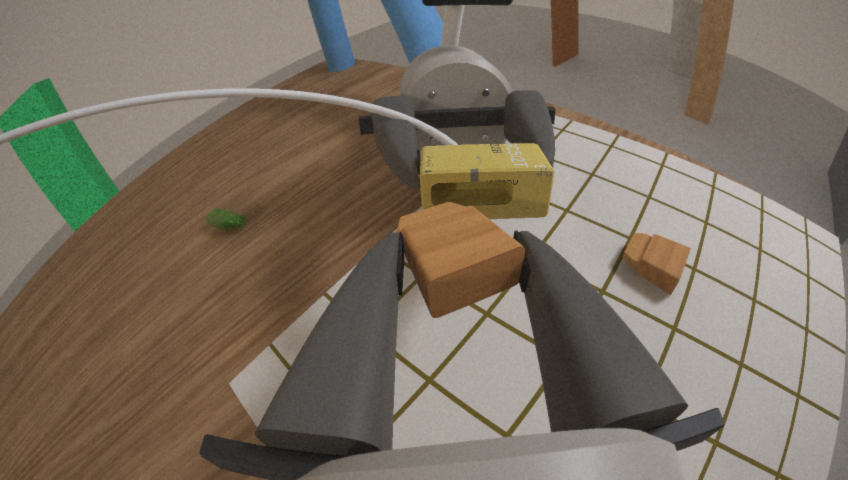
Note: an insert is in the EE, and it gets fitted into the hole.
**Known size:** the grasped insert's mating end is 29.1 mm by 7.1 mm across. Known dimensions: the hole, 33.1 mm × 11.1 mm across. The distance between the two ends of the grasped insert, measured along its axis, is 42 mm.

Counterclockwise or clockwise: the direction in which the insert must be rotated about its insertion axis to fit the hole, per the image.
clockwise

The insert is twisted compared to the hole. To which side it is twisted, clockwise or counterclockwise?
Counterclockwise

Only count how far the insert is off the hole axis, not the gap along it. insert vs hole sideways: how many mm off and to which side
19 mm, left

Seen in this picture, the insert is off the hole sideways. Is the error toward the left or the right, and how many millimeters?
Toward the left, 19 mm

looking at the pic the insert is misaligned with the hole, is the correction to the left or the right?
to the right

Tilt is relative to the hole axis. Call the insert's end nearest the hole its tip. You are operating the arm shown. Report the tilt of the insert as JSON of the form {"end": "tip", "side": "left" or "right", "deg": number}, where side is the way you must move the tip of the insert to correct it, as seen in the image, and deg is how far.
{"end": "tip", "side": "right", "deg": 24}

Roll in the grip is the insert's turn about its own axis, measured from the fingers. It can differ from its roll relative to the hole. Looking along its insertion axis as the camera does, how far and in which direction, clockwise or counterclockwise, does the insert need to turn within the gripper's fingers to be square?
It needs to turn 5° clockwise in the fingers.

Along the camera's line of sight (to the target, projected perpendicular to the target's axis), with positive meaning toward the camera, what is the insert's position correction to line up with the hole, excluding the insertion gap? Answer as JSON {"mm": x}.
{"mm": 4}

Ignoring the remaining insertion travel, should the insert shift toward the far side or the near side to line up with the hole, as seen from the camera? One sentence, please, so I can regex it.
It should shift toward the near side.
